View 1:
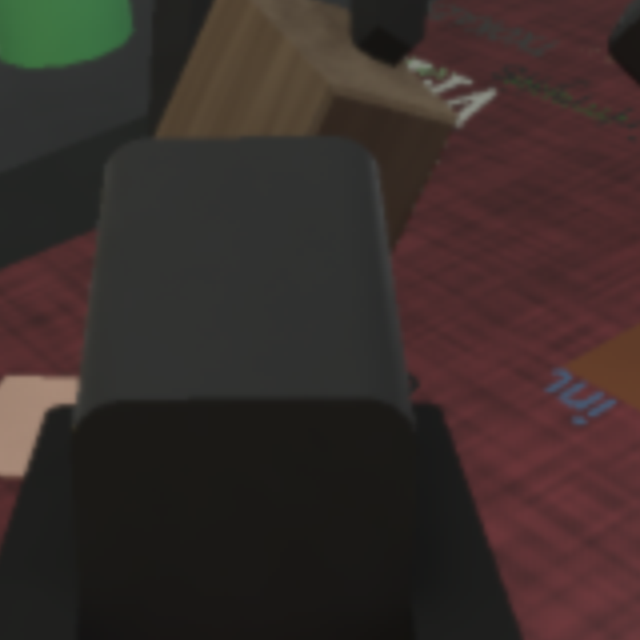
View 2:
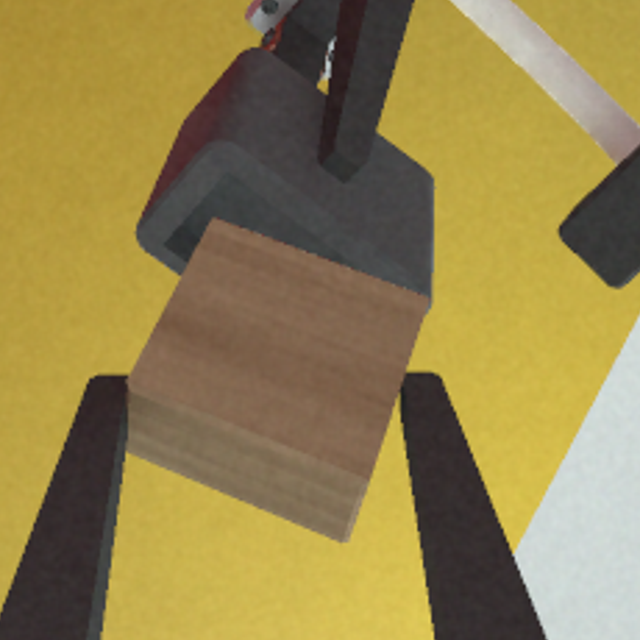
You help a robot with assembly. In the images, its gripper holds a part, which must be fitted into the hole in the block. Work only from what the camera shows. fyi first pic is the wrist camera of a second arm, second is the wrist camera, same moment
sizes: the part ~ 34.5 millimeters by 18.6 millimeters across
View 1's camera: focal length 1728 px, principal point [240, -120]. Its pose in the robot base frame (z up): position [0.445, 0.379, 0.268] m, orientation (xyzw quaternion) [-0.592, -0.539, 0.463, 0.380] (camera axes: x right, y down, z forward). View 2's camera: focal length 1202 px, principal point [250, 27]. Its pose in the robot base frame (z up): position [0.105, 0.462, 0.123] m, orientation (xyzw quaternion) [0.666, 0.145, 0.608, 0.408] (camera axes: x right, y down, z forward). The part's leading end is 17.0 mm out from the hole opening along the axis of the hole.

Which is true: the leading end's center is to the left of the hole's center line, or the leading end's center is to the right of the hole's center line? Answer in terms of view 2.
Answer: right
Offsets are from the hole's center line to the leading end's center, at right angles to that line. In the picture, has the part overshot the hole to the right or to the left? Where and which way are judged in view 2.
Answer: It has overshot to the right.
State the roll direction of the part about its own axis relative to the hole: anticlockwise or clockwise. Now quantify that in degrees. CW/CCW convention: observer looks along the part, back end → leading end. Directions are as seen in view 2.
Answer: 25.8° anticlockwise
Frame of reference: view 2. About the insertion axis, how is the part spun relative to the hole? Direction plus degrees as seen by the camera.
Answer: CCW 25.8°
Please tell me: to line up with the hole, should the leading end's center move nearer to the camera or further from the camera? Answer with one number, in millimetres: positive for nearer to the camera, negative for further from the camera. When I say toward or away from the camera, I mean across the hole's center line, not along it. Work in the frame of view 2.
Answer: -9.3
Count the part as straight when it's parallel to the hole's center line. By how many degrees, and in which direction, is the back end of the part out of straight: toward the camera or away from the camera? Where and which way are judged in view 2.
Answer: 19.8°, away from the camera
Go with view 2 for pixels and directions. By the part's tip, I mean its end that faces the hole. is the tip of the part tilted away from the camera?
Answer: no
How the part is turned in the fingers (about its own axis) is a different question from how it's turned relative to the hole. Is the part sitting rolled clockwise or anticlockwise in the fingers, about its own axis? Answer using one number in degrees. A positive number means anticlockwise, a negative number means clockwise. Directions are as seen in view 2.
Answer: -6.7
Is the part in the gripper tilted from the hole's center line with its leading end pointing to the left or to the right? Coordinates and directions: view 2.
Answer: right
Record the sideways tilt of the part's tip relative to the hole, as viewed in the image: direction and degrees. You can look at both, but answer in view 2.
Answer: Right, 10.0°
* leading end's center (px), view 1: [336, 235]
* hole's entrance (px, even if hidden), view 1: [238, 339]
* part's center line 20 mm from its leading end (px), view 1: [267, 150]
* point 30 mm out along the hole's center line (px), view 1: [238, 185]
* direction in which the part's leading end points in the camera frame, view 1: [0.38, 0.35, -0.86]
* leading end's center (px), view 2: [312, 289]
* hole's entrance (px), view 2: [276, 268]
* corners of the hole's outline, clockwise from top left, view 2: [227, 171], [391, 291], [322, 360], [162, 245]
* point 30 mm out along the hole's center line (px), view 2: [250, 381]
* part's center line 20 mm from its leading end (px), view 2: [267, 396]
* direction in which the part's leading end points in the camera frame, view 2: [0.36, -0.61, 0.70]
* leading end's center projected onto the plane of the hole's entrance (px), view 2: [323, 230]
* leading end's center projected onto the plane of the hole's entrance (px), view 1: [345, 327]
